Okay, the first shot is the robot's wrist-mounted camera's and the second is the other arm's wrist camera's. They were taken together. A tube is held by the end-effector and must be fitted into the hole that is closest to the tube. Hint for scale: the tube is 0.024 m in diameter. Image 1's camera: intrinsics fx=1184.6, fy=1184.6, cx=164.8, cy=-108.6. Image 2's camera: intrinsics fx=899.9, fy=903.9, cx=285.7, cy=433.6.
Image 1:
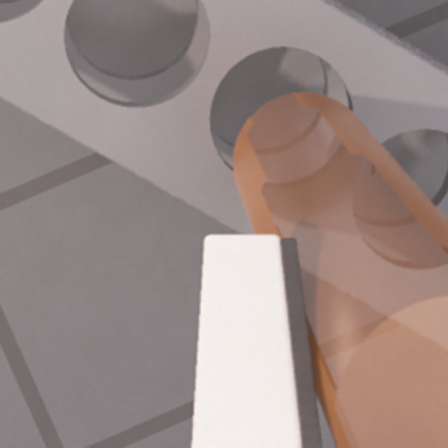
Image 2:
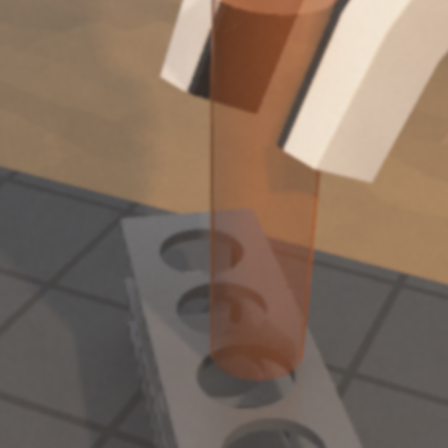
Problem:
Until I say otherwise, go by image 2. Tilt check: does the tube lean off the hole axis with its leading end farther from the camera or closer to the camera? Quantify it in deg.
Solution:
0°
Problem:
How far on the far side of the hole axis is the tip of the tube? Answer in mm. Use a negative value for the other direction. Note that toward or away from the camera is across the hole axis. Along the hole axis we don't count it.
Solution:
+7
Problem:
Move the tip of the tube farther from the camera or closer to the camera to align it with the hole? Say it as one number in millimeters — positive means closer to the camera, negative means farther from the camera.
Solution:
+7
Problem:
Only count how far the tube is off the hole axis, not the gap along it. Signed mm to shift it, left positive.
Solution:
2 mm
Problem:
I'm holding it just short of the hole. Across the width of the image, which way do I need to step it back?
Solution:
To the left.
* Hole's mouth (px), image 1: (281,118)
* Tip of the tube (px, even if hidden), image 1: (301,159)
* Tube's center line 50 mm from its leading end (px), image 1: (368,270)
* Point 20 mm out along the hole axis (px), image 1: (302,150)
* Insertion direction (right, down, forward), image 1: [-0.06, -0.06, 1.00]
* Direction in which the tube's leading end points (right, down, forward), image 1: [-0.06, -0.06, 1.00]
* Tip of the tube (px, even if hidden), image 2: (256,352)
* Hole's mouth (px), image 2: (246,375)
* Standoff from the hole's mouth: 2 mm
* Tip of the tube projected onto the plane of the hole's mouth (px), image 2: (256,357)
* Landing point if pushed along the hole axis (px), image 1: (300,157)
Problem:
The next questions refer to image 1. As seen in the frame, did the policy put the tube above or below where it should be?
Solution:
Below
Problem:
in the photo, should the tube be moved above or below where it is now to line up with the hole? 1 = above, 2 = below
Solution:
1
